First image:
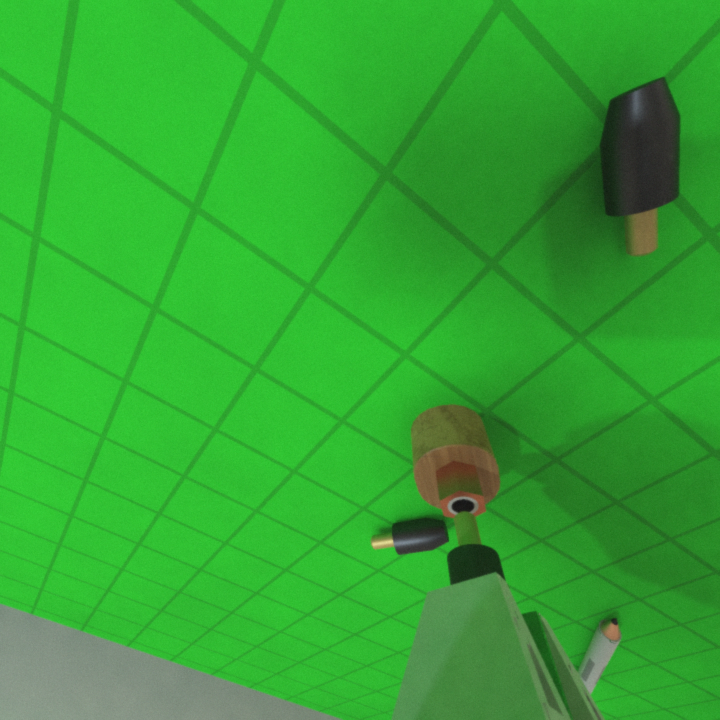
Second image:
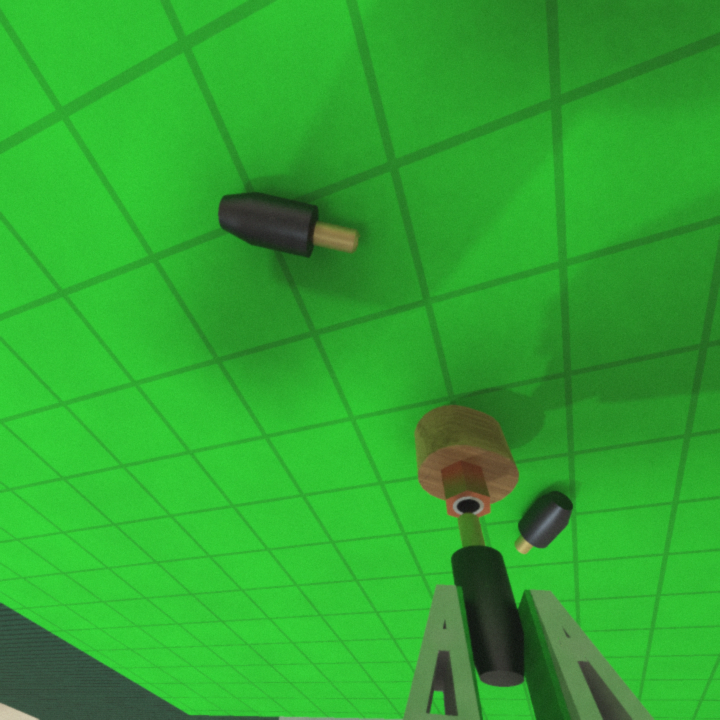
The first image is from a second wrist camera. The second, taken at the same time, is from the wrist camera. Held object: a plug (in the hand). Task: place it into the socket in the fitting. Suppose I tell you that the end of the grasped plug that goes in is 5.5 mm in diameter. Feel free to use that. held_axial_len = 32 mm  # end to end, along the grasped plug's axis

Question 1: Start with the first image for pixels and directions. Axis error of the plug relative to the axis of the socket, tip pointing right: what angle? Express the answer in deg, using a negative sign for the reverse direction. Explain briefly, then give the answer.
Tip at (464, 515)
10 mm back along its center line: (471, 554)
If it were straight, that would be at (471, 554)
The difference has a component of 0.0 px right
At about 4.34 px/mm, that's 0.0 / 4.34 = 0.0 mm
Its back end leans asin(0.0 / 10) = 0° that way
Final answer: 0
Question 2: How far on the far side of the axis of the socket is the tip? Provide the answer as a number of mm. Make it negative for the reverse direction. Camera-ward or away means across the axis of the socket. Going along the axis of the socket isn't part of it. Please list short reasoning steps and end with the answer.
The first image: tip at (464, 515), socket at (462, 506)
The second image: tip at (467, 516), socket at (468, 506)
Let g be the gap along the axis, d the offset away from the first image's camera, and s the offset to the right in the first image
s ≈ -0.2 mm
In the first image it looks 2.2 mm out along the axis: 0.82 g + 0.58 d = 2.2
In the second image it looks -0.7 mm across the axis (right is positive): 0.81 d + 0.59 s = -0.7
Solving: g = 3.2 mm, d = -0.7 mm
Final answer: -0.7
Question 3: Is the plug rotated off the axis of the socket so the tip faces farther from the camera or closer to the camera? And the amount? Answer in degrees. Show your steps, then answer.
If it were straight, the plug would be seen about 56° from end-on
It's seen about 56° from end-on
Its back end leans 56 - 56 = 0°
Final answer: 0°
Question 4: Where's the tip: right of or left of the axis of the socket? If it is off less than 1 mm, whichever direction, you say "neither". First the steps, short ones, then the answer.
Tip at (464, 515), socket at (462, 506)
Gap along the axis ≈ 3.3 mm
Pushed straight in, it lands at (461, 504)
Its miss has a component of 0.7 px left
Scale that way ≈ 3.77 px/mm
Offset = 0.7 / 3.77 = 0.2 mm
Final answer: neither
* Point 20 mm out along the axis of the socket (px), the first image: (479, 586)
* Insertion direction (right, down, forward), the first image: [0.09, -0.51, 0.86]
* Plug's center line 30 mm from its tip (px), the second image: (498, 664)
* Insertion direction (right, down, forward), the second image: [0.09, -0.51, 0.86]
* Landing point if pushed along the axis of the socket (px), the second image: (465, 505)
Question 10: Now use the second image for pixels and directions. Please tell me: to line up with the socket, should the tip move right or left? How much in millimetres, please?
Right, 0.7 mm
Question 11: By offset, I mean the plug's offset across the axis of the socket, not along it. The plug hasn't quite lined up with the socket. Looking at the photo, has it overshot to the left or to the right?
It has overshot to the left.
